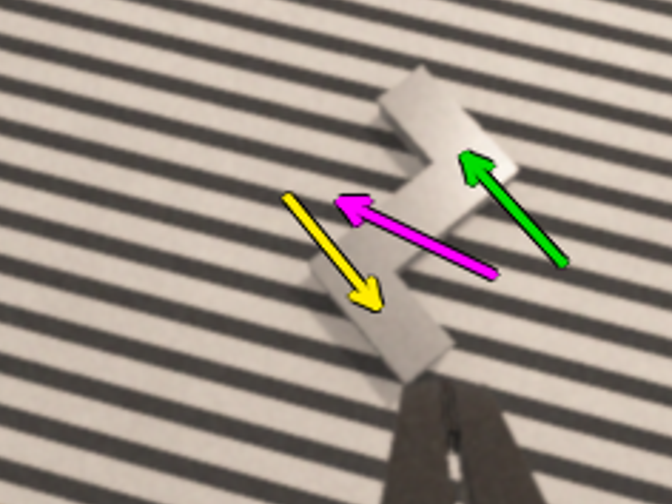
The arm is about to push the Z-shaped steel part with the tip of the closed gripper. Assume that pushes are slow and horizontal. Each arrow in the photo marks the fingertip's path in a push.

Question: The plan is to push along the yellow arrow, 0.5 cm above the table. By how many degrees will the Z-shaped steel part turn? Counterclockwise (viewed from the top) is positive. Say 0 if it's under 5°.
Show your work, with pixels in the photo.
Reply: The push goes from [287, 197] to [376, 305].
In the photo, it goes mostly down.
The center of mass is at [413, 221].
The push's line passes left of the center of mass.
Pushing down, left of the center of mass, turns it counterclockwise.
Answer: 35
